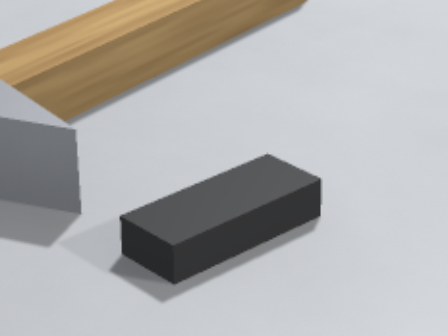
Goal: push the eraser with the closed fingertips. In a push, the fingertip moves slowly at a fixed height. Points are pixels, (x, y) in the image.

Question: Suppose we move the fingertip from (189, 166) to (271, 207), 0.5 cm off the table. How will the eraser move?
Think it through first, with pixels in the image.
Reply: In the image, it goes mostly right.
The center of mass is at (223, 215).
The push's line passes above the center of mass.
Pushing right, above the center of mass, turns it clockwise.
Answer: It slides, and turns clockwise by about 45° (seen from above).
